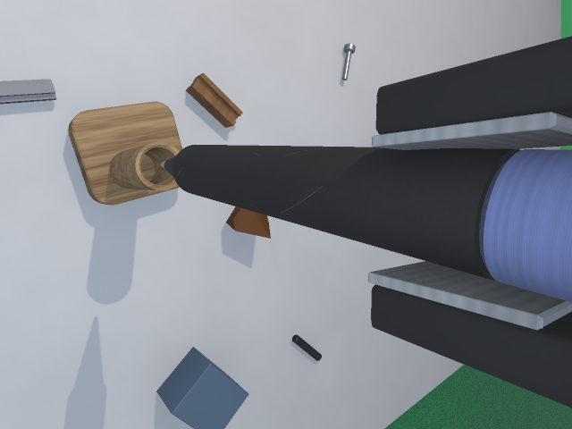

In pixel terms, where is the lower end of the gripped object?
(162, 164)
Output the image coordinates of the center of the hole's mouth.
(161, 166)
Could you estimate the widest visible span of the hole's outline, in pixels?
39 px
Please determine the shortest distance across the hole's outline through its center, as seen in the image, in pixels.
37 px
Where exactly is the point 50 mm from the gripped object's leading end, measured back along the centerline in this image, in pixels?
(216, 172)
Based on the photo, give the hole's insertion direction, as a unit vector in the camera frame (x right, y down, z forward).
[-0.59, -0.07, 0.81]
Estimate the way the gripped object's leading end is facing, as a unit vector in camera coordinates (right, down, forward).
[-0.59, -0.16, 0.79]
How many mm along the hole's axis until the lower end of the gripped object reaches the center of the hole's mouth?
17.9 mm
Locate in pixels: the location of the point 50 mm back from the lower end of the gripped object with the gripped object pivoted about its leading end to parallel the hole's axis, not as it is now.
(215, 157)
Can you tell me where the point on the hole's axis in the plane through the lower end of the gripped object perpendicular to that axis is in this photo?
(174, 164)
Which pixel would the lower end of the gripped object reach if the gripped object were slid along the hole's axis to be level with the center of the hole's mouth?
(150, 166)
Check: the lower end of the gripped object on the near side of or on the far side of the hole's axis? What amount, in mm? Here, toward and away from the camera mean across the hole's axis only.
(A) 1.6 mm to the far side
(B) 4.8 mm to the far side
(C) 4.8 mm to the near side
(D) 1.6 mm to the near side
C
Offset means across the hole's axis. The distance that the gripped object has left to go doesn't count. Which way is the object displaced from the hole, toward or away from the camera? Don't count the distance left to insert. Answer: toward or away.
toward
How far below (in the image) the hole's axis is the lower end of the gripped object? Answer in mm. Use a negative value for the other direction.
-0.6
